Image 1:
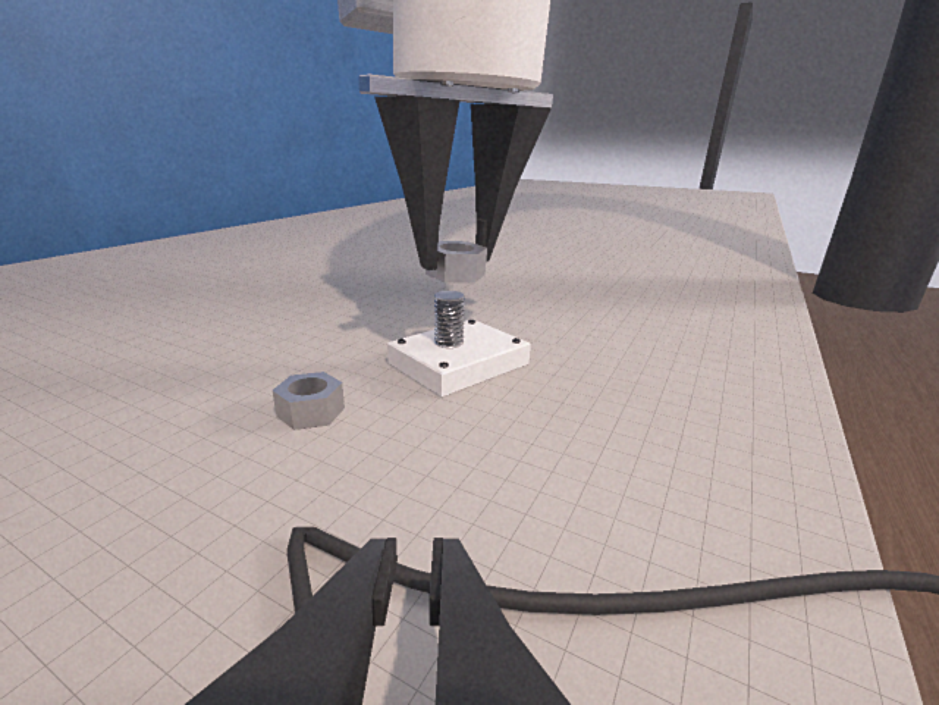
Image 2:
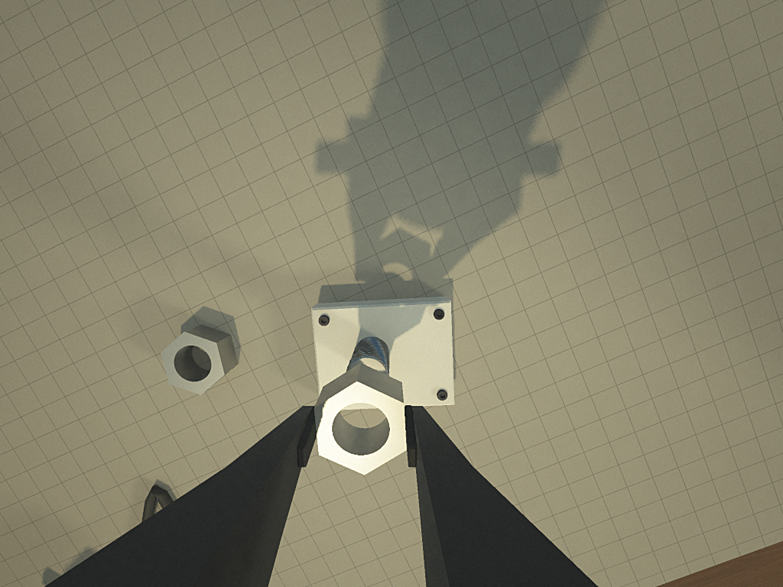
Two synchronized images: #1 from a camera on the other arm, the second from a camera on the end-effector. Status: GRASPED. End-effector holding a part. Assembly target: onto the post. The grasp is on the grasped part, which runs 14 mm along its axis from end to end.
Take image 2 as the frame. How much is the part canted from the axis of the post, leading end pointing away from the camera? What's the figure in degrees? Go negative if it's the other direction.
-2.4
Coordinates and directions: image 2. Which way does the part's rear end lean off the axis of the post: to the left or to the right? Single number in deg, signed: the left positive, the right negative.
-1.5
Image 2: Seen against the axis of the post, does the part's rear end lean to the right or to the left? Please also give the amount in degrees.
right, 1.5°
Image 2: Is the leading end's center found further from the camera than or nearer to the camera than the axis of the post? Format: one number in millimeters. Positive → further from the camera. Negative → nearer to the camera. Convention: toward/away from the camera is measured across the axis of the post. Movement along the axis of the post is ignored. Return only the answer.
+5
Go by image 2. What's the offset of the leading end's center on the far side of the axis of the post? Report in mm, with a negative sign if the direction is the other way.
+5
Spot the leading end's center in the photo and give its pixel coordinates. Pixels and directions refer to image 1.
(455, 275)
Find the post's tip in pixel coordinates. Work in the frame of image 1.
(449, 294)
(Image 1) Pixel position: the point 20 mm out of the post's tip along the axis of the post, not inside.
(450, 255)
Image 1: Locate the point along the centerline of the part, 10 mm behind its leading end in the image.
(456, 254)
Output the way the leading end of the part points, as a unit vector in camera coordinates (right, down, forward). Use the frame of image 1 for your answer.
[-0.05, 0.89, 0.46]
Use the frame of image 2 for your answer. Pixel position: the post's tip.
(367, 377)
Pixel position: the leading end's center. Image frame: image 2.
(364, 405)
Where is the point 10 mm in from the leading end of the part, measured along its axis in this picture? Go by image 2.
(361, 422)
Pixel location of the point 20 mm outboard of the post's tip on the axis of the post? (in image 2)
(361, 403)
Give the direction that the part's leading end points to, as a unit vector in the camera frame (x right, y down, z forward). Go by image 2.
[0.00, -0.17, 0.98]
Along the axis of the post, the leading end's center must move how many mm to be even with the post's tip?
11 mm
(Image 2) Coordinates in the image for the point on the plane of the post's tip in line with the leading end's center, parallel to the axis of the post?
(366, 390)
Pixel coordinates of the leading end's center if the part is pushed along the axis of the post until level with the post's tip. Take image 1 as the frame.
(455, 297)
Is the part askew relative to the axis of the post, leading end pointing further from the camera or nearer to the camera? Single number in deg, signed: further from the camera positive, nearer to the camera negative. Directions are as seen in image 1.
+1.5
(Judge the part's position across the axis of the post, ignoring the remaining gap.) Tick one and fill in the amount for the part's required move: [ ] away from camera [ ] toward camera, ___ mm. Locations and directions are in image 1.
Away from camera, 4 mm
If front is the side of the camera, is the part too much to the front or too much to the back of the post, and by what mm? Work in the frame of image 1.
Too much to the front, 4 mm.
